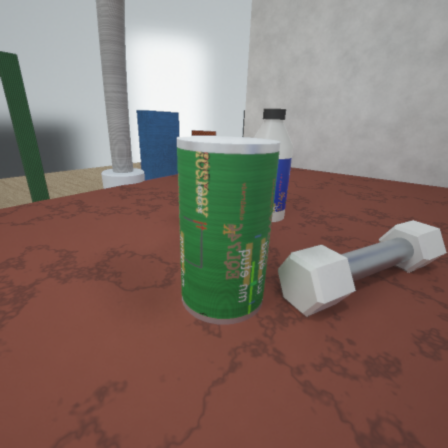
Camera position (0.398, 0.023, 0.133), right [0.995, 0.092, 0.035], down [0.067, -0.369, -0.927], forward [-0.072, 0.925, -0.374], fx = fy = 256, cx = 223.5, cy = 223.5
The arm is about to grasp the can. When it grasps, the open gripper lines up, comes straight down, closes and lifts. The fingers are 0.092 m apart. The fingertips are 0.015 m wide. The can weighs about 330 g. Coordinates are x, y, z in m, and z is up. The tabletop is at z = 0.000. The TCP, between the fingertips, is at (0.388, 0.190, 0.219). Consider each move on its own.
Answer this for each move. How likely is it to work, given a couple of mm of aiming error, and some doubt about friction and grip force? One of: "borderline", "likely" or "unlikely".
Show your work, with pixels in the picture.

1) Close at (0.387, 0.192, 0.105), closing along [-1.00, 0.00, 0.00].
Open fingertips: (161, 163) and (301, 170)
Their height above the table: 0.105 m
Way in: clear.
The fingers overlap it by 0.017 m from their tips.
Width at the pads: 0.065 m
Once gripped, the pads press on it head-on.
Weight: about 330 g
Center of mass: (225, 226), 0.004 m horizontally from the middle of where it's gripped
The pads can hold that.
Answer: likely

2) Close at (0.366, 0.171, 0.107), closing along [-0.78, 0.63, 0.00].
Open fingertips: (149, 158) and (253, 182)
Their height above the table: 0.107 m
Way in: clear.
The fingers overlap it by 0.015 m from their tips.
They meet a corner or a slope.
That's too steep for friction to hold.
Answer: unlikely
